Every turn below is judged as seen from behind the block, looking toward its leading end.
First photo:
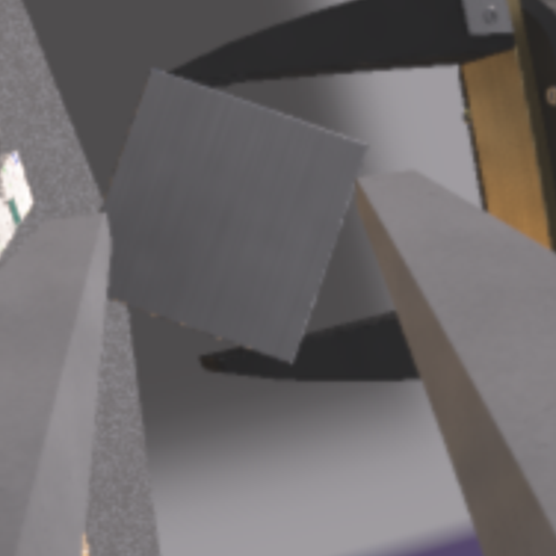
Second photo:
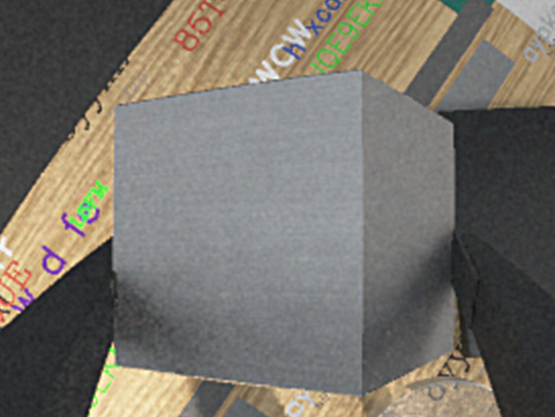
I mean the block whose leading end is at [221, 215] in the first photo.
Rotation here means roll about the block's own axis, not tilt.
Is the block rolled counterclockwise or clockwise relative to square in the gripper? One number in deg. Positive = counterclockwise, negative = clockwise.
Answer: 29

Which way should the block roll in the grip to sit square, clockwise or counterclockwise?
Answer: Clockwise
